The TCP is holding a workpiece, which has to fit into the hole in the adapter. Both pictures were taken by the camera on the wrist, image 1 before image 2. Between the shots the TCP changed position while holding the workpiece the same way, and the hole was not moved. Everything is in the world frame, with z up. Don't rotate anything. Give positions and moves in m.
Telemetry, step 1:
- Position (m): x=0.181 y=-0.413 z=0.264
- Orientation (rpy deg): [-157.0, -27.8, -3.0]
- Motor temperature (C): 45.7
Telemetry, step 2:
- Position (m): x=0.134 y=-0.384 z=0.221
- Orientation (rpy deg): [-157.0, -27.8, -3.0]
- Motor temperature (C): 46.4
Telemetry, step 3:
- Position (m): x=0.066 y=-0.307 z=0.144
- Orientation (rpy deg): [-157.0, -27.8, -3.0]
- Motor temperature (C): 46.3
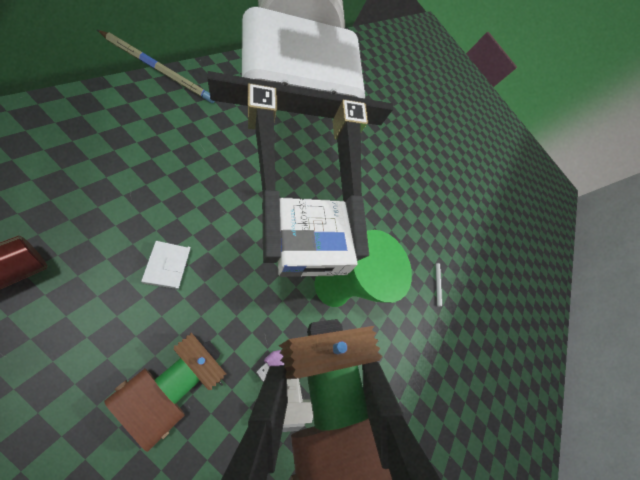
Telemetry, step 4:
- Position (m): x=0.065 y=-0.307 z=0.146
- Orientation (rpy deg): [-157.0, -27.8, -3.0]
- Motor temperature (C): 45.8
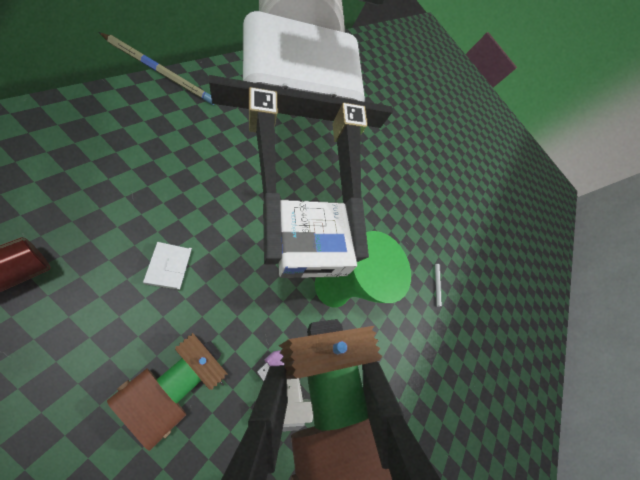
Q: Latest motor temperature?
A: 45.8 C
